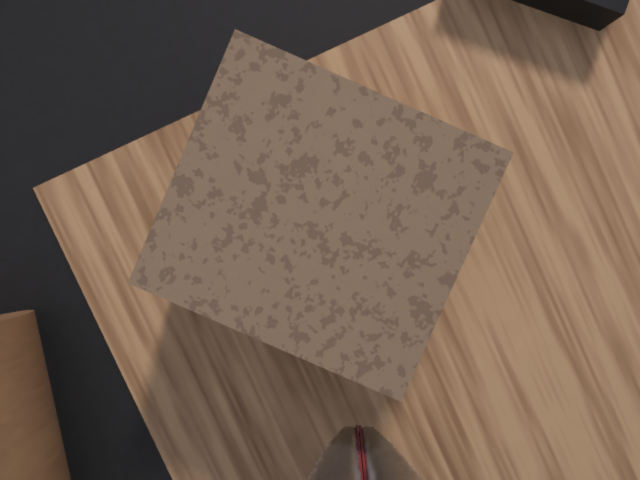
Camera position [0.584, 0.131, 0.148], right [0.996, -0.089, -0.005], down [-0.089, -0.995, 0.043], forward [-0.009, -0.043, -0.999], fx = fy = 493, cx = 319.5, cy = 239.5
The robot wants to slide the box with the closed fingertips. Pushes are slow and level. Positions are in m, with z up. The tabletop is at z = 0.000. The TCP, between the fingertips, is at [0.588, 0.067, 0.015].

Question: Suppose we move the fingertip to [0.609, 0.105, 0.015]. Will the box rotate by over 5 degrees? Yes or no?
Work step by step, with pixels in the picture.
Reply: The push goes from [357, 451] to [422, 309].
In the picture, it goes mostly up.
The center of mass is at [319, 218].
The push's line passes right of the center of mass.
Pushing up, right of the center of mass, turns it counterclockwise.
Answer: Yes

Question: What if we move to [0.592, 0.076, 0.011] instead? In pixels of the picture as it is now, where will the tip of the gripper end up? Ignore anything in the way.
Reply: [369, 413]
